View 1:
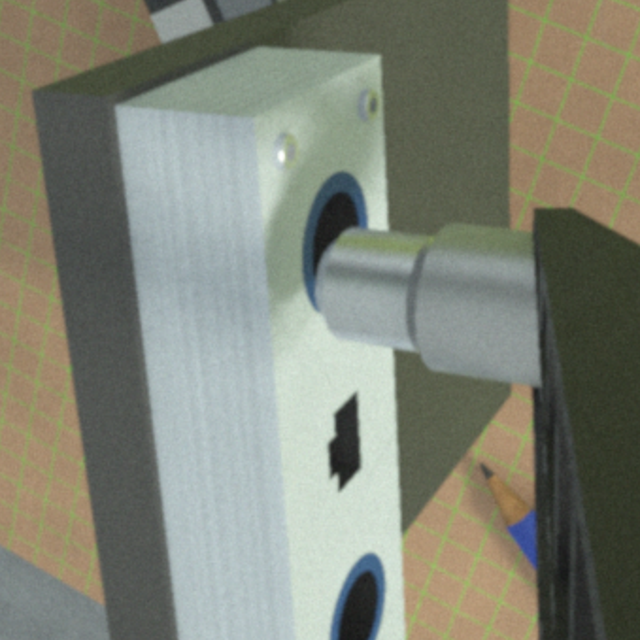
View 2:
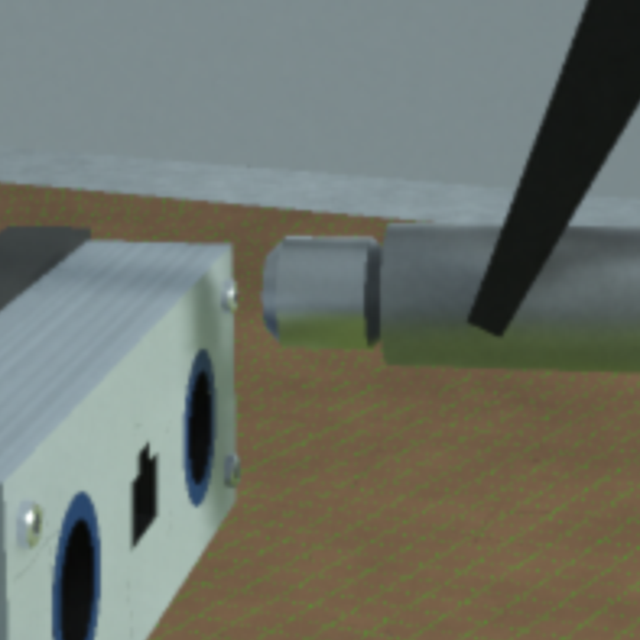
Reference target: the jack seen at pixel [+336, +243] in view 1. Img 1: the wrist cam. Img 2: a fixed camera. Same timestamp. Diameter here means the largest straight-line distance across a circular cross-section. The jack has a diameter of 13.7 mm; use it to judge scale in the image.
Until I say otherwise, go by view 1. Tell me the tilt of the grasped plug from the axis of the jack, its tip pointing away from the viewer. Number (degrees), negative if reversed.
+1
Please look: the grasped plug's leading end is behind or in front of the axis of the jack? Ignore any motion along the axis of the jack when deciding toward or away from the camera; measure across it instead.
In front
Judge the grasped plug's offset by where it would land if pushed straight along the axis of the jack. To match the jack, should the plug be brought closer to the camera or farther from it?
Farther
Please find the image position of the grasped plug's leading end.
(334, 281)
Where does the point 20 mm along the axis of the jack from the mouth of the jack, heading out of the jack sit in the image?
(480, 262)
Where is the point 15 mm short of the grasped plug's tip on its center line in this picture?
(454, 298)
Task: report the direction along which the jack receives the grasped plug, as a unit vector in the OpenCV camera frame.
[-0.92, -0.12, 0.37]
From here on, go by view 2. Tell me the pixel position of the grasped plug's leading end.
(269, 291)
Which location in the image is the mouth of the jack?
(199, 427)
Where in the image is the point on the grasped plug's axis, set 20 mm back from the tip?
(441, 295)
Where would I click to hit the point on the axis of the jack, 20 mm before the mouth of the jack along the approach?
(368, 435)
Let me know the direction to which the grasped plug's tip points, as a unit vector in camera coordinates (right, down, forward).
[-0.96, -0.01, 0.28]
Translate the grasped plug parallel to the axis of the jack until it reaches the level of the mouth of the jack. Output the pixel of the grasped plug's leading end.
(201, 289)
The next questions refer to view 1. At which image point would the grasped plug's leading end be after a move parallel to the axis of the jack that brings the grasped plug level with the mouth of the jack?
(273, 273)
